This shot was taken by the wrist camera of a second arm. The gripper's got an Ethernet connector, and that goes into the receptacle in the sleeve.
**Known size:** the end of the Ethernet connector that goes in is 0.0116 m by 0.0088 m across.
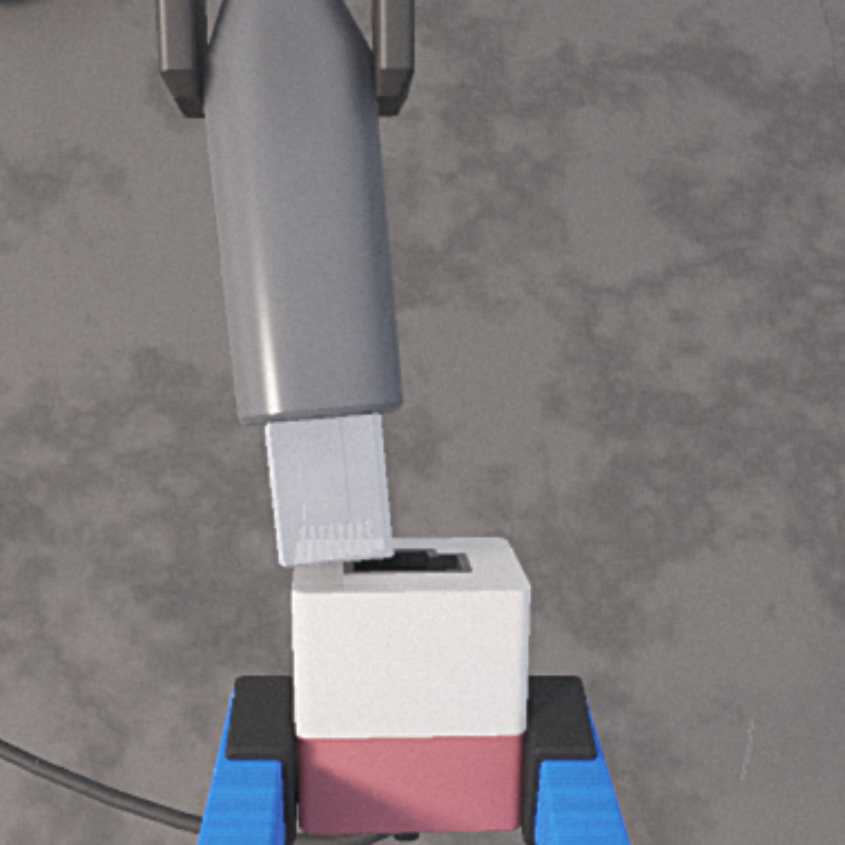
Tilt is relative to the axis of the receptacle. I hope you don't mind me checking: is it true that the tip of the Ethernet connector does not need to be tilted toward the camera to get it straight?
Yes
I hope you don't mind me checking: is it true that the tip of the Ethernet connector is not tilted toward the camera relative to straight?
No
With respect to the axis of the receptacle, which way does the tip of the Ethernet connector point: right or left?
right
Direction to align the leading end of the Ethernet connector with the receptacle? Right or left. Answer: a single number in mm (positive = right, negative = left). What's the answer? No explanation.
7.7
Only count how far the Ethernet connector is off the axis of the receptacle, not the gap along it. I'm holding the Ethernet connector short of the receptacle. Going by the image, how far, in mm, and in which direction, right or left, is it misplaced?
7.7 mm, left
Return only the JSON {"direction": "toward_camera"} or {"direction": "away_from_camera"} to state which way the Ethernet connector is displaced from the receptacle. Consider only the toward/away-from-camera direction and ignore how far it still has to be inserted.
{"direction": "toward_camera"}
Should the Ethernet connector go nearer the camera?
No
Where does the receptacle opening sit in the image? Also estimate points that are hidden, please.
(406,563)
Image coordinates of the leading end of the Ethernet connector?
(335,561)
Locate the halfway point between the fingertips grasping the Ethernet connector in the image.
(289,107)
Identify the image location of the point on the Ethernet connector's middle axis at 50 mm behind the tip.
(286,60)
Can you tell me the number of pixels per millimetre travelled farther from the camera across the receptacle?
2.2
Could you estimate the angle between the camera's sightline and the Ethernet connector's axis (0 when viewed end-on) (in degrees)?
87 degrees
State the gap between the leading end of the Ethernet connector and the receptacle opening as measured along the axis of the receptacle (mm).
1.8 mm
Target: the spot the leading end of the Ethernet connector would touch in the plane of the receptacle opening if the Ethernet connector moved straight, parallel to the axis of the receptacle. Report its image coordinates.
(336,577)
